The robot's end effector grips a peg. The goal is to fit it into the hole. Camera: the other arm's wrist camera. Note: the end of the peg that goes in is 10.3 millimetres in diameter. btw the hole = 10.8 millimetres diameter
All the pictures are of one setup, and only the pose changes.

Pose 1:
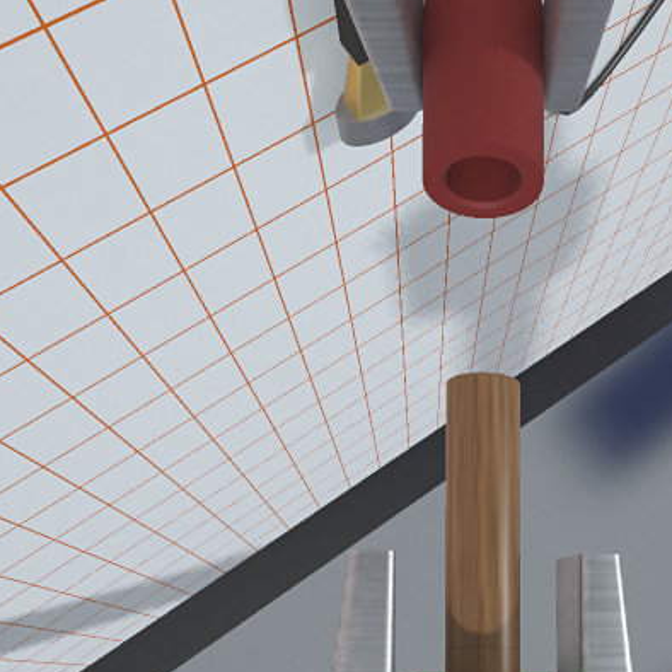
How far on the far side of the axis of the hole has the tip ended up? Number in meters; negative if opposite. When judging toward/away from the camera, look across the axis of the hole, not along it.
0.0000
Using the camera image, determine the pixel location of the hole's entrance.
[483, 184]
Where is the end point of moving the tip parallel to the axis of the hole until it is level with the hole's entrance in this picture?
[483, 184]

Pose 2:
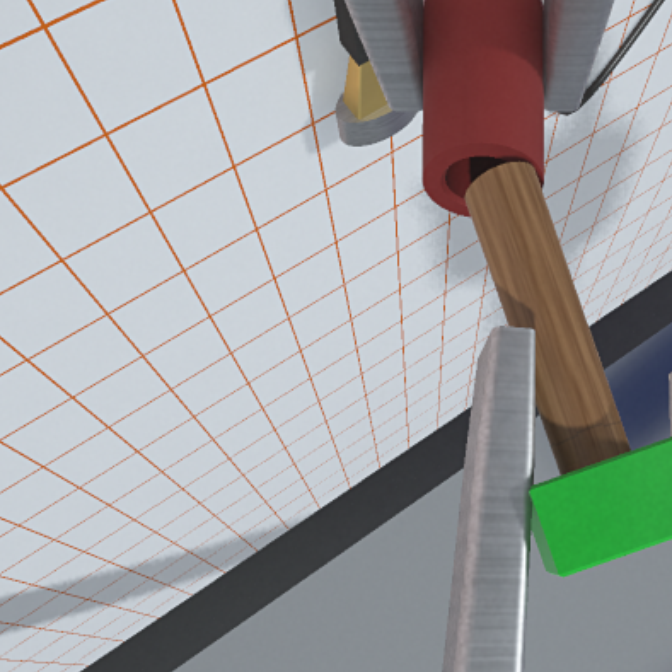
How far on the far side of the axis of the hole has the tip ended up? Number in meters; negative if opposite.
-0.0024
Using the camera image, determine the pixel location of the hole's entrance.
[483, 184]
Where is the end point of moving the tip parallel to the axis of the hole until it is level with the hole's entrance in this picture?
[500, 173]

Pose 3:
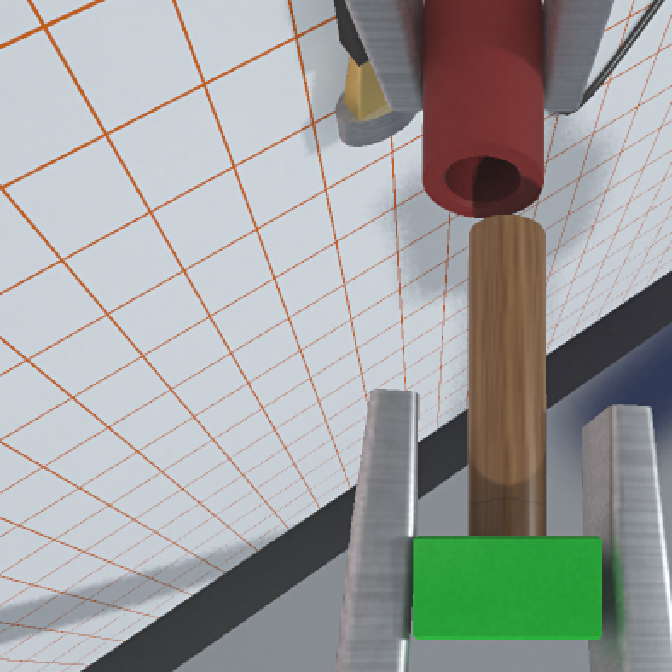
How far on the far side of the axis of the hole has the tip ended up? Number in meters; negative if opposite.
-0.0049
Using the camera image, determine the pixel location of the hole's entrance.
[483, 184]
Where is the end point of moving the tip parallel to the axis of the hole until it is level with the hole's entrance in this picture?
[507, 161]

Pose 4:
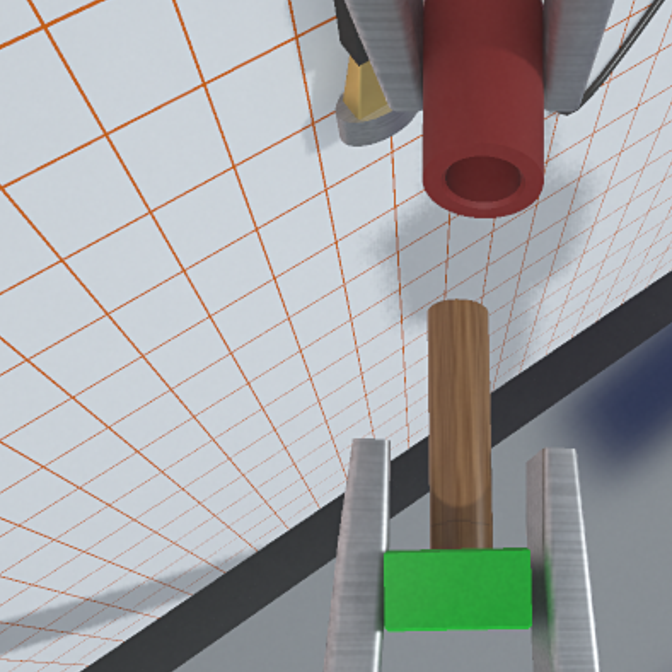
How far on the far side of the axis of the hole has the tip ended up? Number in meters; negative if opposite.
0.0189
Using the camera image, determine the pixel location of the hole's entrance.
[483, 184]
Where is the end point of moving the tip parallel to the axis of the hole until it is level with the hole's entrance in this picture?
[458, 252]

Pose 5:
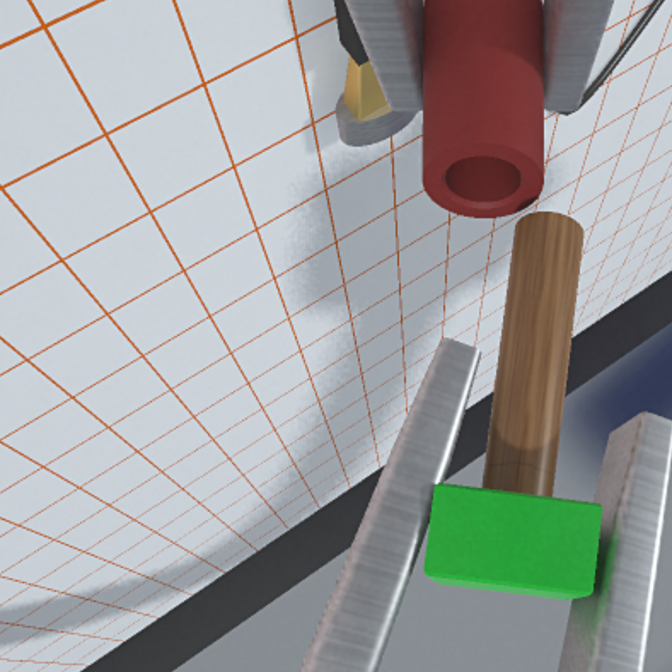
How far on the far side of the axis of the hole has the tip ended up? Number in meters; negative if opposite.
0.0046
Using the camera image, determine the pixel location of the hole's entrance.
[483, 184]
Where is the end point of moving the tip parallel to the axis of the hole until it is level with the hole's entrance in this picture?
[549, 202]

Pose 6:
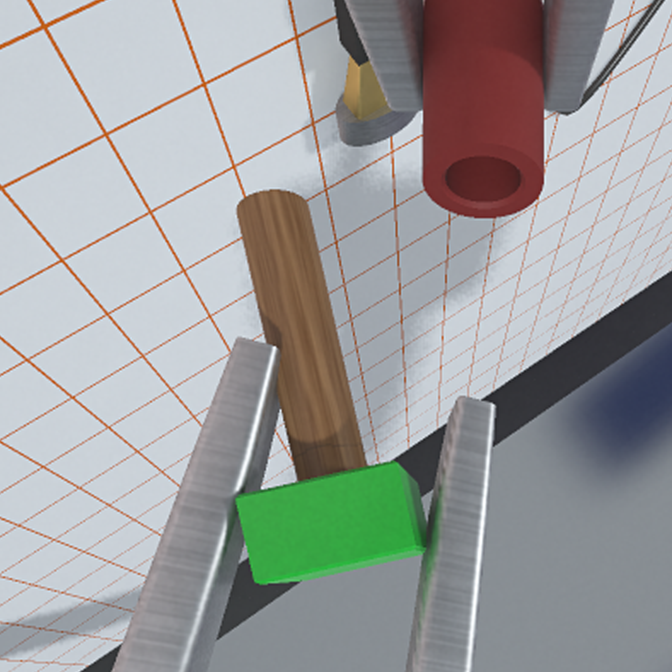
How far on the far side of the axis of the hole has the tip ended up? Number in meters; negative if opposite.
0.0086
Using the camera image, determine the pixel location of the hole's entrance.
[483, 184]
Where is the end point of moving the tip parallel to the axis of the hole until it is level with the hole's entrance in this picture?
[273, 196]
